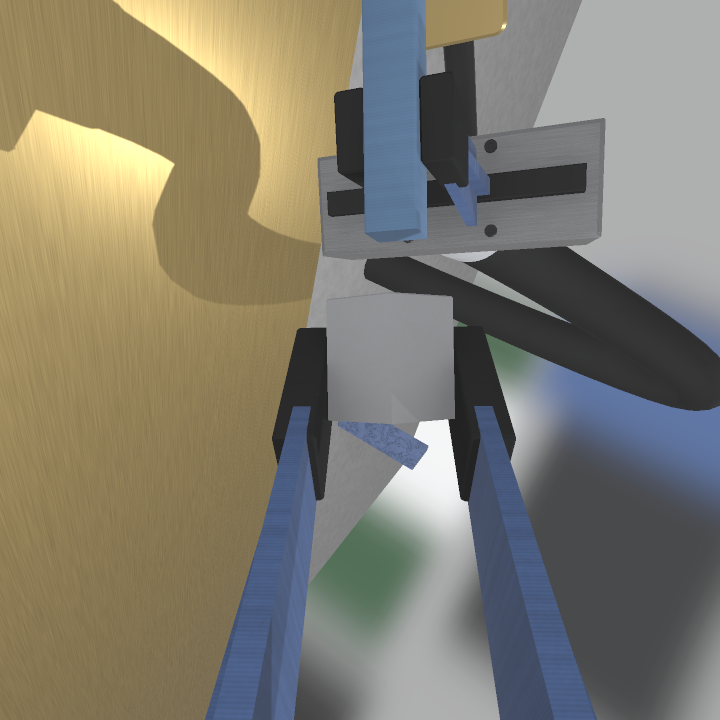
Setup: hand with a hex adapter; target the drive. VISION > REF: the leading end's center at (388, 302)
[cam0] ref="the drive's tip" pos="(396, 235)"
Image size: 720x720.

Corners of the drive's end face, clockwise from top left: (363, 232), (417, 228), (427, 238), (378, 242)
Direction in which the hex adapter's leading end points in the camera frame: [-0.02, -1.00, 0.01]
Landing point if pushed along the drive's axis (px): (387, 225)
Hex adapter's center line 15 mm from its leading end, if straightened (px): (389, 370)
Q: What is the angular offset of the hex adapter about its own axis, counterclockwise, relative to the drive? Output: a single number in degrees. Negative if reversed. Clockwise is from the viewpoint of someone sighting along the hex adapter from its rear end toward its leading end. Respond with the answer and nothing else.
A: -15.6
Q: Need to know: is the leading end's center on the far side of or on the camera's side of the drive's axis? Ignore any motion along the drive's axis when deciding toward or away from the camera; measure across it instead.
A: Camera's side
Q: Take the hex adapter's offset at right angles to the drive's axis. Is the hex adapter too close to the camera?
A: Yes.
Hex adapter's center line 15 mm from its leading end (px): (389, 370)
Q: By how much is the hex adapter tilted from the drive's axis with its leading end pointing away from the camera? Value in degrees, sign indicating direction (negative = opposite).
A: +3.9
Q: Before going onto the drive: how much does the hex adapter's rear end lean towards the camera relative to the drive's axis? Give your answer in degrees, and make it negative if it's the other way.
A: +3.9
